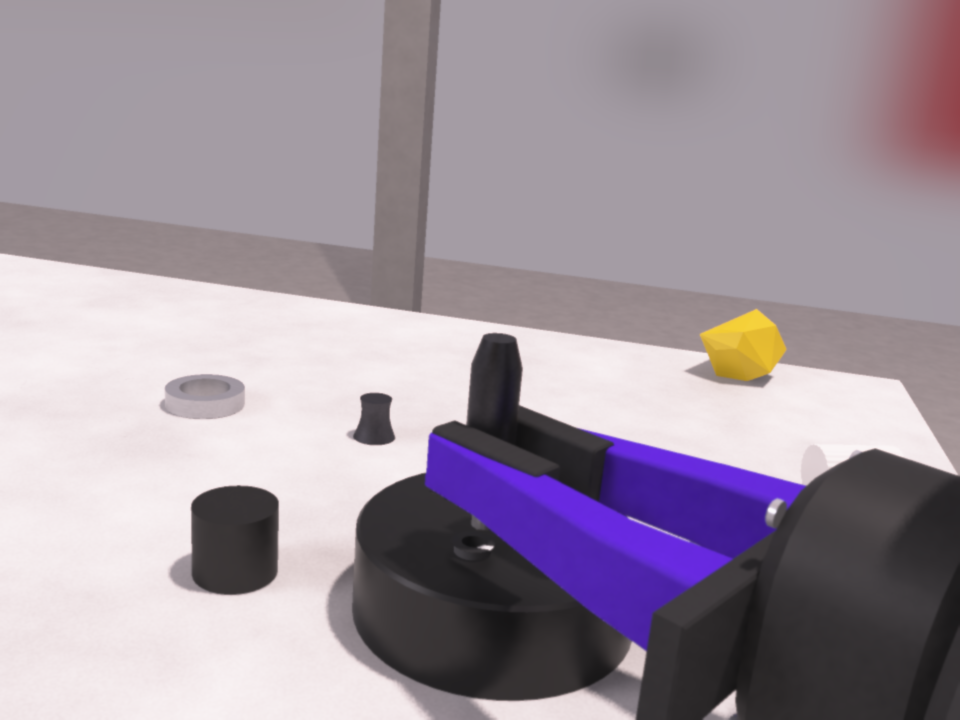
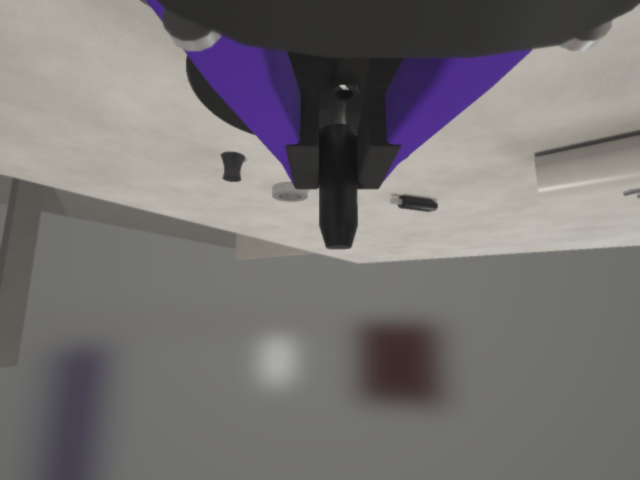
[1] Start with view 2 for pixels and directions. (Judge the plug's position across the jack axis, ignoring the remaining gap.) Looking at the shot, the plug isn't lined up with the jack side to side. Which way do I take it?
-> Right
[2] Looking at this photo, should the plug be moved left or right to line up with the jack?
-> It should be moved right.
